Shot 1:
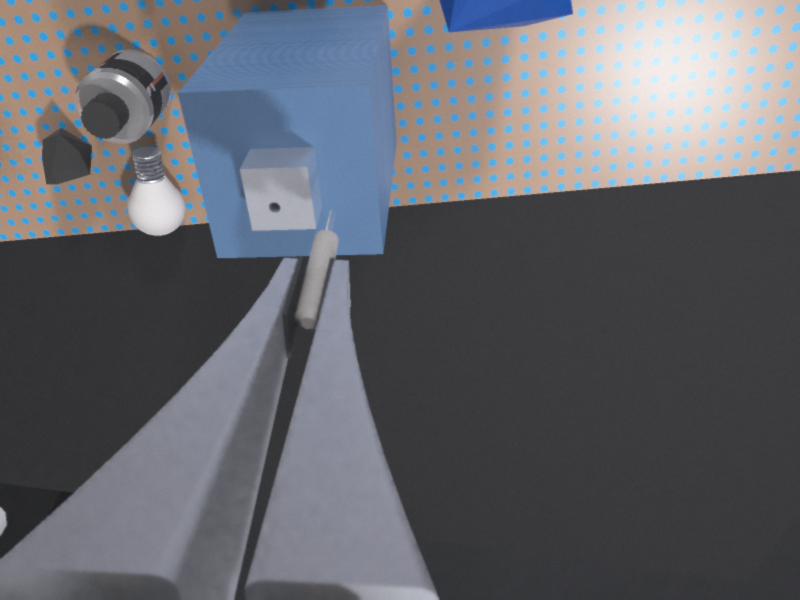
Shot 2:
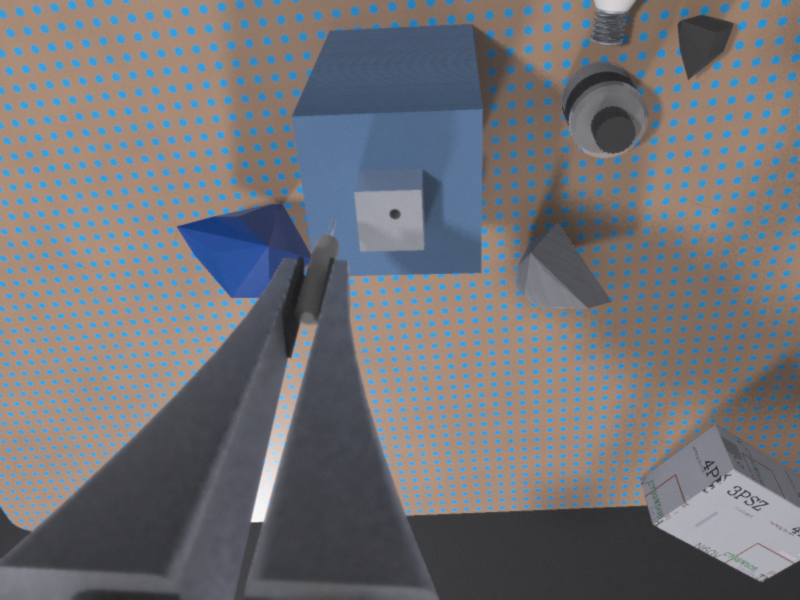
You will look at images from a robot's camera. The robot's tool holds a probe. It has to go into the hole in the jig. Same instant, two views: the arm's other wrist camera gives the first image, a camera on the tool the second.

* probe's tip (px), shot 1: (333, 207)
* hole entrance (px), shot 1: (274, 207)
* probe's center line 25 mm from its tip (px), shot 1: (324, 249)
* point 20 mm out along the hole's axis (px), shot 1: (262, 237)
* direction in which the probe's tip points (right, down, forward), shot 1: [0.04, -0.62, 0.78]
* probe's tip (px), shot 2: (334, 217)
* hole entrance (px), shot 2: (395, 214)
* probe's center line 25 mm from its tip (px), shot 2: (325, 253)
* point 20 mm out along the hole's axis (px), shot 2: (391, 244)
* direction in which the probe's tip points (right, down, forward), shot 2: [0.05, -0.55, 0.84]
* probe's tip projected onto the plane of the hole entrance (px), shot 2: (335, 215)
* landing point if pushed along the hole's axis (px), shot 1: (334, 206)
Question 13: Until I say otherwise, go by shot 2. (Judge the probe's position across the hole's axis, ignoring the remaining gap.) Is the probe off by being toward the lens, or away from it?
Away from the lens, 4.7 mm.
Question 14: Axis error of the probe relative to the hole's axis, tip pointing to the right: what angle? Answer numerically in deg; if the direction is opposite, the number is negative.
1
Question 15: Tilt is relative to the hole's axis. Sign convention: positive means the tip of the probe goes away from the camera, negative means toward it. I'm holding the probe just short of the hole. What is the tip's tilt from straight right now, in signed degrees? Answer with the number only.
2
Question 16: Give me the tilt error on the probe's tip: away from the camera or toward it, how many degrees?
Away from the camera, 2°
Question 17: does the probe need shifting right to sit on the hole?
yes
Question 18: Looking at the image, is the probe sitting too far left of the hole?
Yes
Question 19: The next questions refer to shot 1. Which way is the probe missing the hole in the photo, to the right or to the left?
It's missing it to the right.
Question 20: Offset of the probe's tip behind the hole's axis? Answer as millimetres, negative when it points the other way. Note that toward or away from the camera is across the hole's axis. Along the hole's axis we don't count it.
-8.0
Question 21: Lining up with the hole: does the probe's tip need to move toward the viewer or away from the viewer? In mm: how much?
8.0 mm away
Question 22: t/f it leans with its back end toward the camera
false
